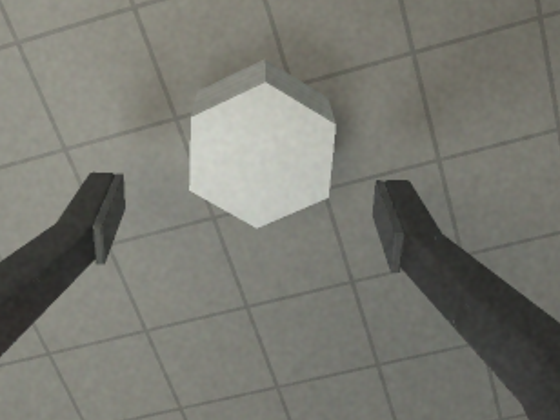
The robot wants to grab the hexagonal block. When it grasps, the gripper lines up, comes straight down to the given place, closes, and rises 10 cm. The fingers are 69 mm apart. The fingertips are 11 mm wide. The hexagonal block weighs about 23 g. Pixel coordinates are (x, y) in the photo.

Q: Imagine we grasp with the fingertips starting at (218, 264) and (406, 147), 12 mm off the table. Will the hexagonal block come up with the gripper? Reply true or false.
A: false
